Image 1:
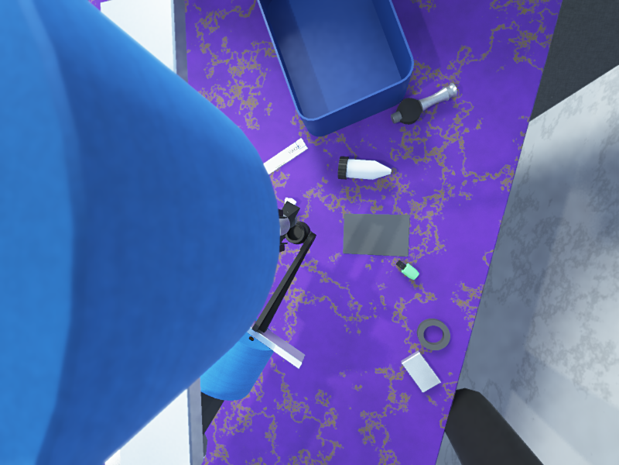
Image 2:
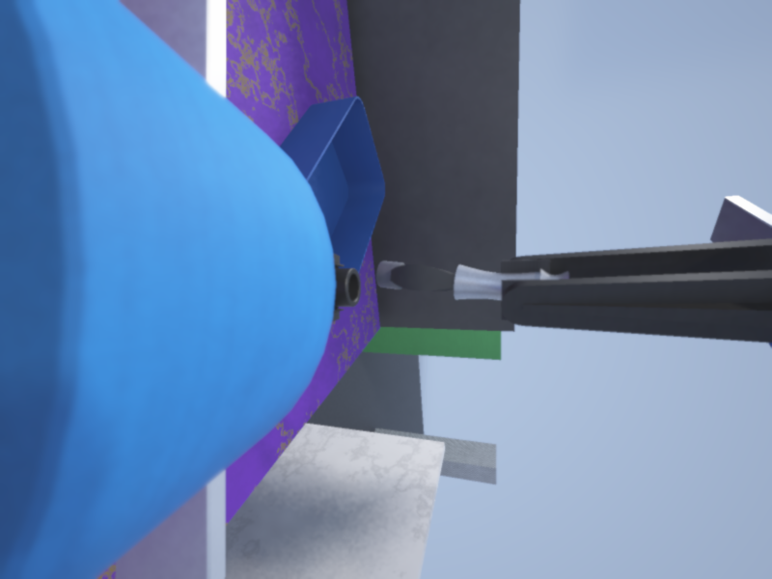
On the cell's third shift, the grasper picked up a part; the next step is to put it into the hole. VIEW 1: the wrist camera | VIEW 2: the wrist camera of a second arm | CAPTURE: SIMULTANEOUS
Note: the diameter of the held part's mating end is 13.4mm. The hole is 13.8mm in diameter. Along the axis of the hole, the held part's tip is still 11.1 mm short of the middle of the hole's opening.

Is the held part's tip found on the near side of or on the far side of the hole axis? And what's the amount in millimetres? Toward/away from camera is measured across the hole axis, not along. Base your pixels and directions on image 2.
9.9 mm to the far side
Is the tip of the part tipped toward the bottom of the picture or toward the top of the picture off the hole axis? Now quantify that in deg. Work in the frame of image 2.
6° up
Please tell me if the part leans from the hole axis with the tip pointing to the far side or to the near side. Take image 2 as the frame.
far side
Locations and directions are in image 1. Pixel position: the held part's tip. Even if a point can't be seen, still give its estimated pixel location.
(289, 219)
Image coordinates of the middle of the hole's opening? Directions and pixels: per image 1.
(294, 232)
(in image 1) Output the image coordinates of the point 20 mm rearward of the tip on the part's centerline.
(284, 221)
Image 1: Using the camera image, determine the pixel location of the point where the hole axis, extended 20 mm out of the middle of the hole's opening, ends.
(288, 233)
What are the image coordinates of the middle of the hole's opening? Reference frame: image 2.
(354, 287)
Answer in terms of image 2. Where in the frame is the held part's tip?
(381, 273)
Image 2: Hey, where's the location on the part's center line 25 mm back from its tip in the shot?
(428, 279)
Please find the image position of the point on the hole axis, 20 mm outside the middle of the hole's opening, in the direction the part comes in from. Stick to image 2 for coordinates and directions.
(392, 287)
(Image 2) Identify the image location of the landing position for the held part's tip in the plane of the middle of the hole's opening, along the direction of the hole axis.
(361, 274)
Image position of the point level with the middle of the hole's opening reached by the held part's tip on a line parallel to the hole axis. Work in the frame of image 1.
(293, 219)
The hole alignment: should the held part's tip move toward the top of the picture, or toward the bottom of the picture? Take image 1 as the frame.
down
